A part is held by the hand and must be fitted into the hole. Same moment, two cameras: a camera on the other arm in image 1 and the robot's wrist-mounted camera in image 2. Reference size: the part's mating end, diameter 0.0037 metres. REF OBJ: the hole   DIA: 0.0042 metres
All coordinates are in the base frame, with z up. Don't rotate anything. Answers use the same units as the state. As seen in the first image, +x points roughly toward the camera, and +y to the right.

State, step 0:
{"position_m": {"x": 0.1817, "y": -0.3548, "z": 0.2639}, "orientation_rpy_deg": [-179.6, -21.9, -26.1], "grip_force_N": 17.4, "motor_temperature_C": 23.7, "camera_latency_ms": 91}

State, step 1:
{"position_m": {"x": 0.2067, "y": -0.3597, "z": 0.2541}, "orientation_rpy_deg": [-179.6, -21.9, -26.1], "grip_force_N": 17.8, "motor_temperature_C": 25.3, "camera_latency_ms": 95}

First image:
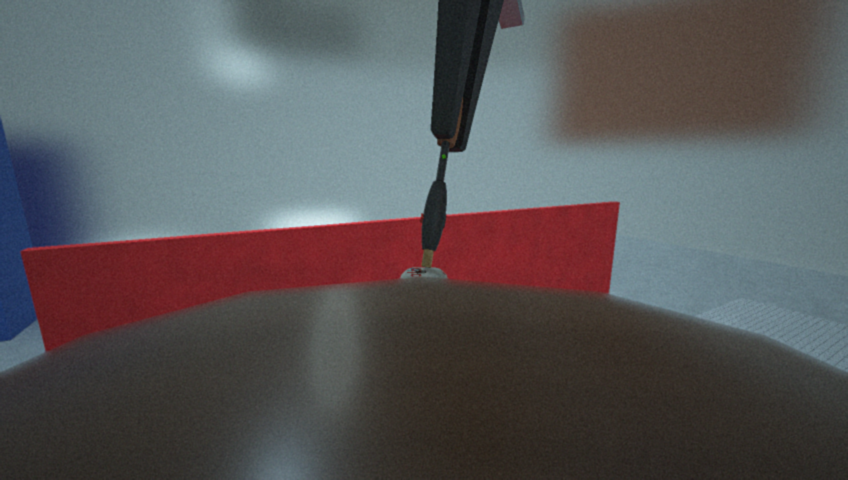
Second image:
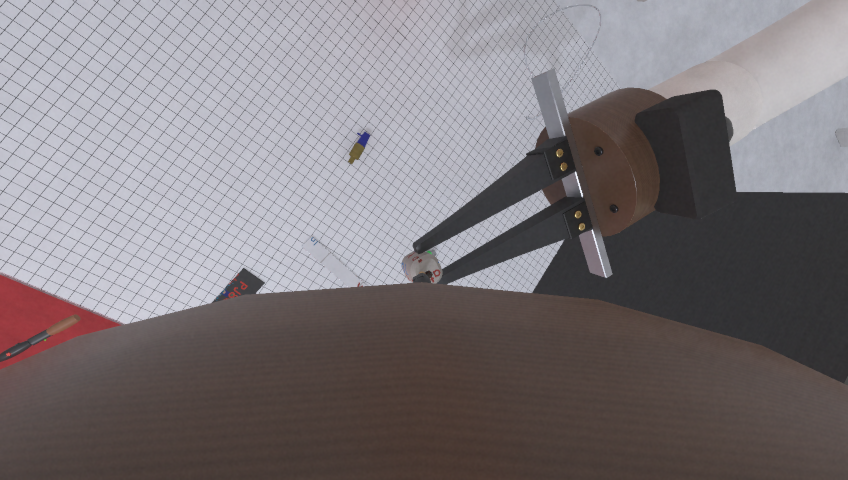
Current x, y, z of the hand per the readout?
{"x": 0.2067, "y": -0.3597, "z": 0.2541}
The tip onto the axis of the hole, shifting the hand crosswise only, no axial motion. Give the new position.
{"x": 0.2100, "y": -0.3617, "z": 0.2541}
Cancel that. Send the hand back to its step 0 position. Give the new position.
{"x": 0.1817, "y": -0.3548, "z": 0.2639}
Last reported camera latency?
95 ms
